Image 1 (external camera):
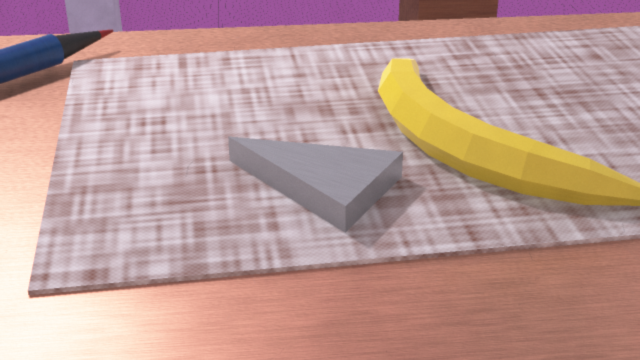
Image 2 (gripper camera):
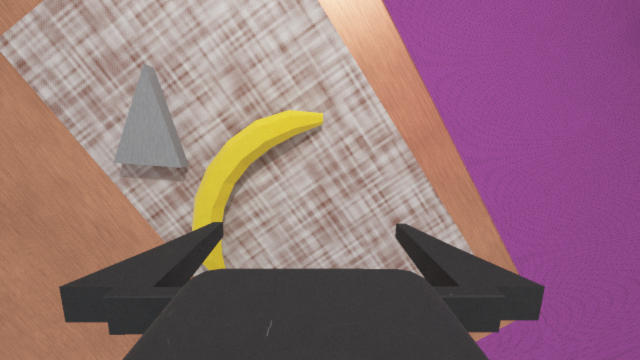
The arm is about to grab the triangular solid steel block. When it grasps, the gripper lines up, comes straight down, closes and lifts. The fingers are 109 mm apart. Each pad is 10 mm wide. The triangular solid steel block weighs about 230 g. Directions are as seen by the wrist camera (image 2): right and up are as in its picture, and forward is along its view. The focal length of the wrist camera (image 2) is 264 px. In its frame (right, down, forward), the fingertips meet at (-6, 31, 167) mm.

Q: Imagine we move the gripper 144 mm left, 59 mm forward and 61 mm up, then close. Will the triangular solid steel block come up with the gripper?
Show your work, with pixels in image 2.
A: Open fingertips: (78, 143) and (208, 145)
Their height above the table: 3 mm
Way in: clear.
The fingers overlap it by 10 mm from their tips.
Width at the pads: 48 mm
Once gripped, the pads press on it about 20° from head-on.
Weight: about 230 g
Center of mass: (151, 132), 11 mm horizontally from the middle of where it's gripped
The pads can hold that.
Answer: Yes

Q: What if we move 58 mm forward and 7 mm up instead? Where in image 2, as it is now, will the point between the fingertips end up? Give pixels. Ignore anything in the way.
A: (312, 208)

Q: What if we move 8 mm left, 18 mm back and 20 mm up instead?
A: (294, 200)
